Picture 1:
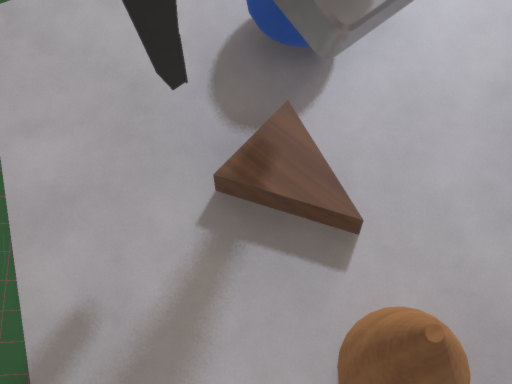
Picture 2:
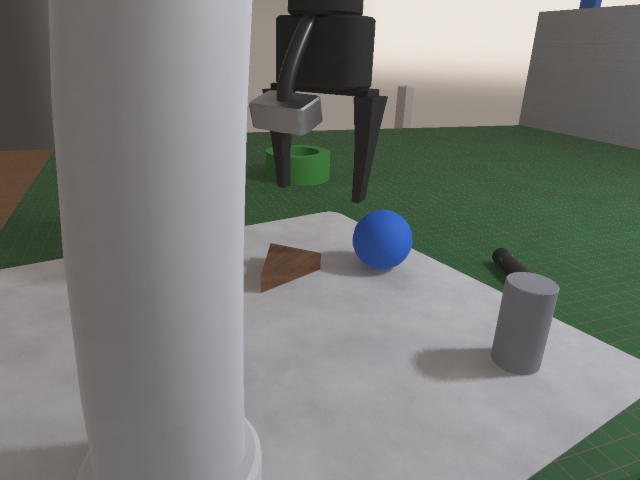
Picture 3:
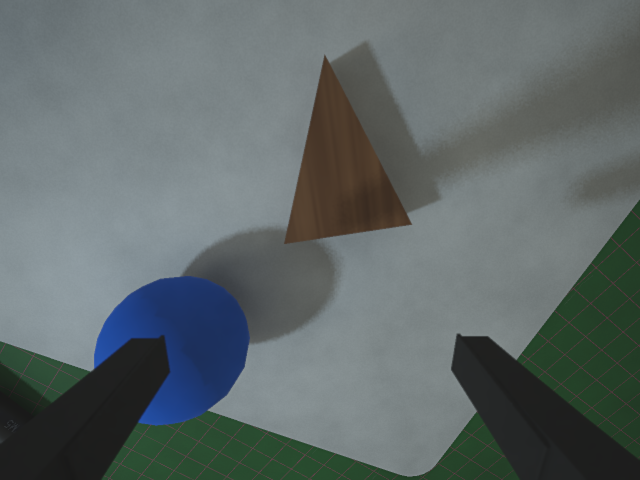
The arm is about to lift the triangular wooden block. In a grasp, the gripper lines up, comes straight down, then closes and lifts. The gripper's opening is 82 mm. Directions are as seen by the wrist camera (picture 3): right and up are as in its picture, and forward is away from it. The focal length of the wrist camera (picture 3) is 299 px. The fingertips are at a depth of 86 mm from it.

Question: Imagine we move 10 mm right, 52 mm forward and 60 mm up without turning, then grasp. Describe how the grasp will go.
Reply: It's held firmly, and lifts cleanly.
